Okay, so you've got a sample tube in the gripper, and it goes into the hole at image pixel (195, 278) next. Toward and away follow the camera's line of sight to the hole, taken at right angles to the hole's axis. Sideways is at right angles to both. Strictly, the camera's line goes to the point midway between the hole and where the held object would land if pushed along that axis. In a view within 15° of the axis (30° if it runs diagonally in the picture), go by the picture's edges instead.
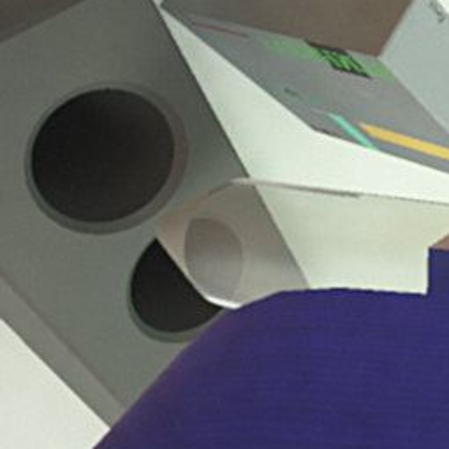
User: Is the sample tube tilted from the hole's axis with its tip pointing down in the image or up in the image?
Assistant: down
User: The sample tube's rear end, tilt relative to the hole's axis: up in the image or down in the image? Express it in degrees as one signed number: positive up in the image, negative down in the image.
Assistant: 9
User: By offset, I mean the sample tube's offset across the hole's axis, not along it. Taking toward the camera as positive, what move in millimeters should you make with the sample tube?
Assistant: -19.7 mm
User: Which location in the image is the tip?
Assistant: (169, 228)
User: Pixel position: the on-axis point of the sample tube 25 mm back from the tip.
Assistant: (248, 243)
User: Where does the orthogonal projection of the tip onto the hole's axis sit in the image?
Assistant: (216, 289)
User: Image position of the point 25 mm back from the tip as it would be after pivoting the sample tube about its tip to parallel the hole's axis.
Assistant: (242, 263)
